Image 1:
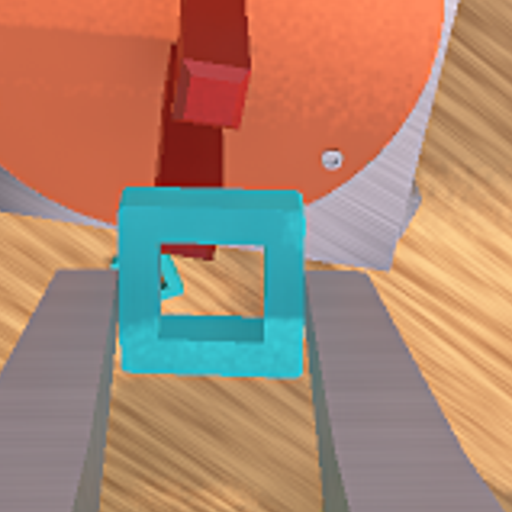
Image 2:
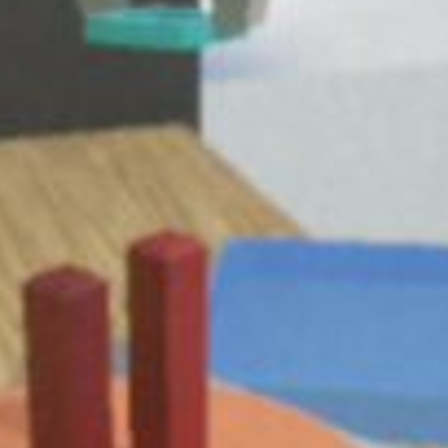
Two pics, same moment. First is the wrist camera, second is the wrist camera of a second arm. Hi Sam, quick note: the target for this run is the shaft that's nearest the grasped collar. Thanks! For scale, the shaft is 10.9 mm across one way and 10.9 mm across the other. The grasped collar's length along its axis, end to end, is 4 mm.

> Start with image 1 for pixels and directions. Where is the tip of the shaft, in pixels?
x=211, y=100

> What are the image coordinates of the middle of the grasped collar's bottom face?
x=212, y=268

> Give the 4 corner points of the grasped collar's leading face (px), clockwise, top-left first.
x=121, y=184, x=302, y=189, x=300, y=351, x=124, y=345

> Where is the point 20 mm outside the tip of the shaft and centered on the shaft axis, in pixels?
x=211, y=183

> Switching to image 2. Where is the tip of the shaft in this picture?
x=167, y=237

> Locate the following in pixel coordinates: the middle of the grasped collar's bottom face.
x=168, y=39

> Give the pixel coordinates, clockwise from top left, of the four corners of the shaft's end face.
x=137, y=237, x=166, y=227, x=196, y=237, x=167, y=247

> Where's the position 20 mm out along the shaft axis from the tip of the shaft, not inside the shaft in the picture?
x=166, y=131

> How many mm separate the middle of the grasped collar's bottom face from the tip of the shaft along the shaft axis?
36.2 mm

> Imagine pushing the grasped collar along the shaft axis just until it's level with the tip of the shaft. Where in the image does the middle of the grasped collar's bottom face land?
x=169, y=236

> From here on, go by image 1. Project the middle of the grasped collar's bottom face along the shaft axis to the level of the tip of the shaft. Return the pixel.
x=212, y=97

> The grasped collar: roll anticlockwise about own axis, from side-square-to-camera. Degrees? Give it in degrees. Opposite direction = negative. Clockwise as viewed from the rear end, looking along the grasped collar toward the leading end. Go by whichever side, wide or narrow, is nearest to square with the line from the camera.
2

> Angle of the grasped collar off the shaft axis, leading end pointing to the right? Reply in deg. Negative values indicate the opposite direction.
2

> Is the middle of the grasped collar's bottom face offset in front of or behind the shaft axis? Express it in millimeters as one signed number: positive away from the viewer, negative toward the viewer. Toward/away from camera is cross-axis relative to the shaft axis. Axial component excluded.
-0.6

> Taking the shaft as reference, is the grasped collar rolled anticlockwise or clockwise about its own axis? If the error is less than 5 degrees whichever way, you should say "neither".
anticlockwise

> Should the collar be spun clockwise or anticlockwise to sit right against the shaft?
clockwise

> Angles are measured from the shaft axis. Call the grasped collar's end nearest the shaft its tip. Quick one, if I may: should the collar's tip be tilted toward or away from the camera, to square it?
Toward

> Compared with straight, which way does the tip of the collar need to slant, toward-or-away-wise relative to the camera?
Toward the camera

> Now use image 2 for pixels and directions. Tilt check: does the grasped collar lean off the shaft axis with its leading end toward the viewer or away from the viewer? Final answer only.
toward
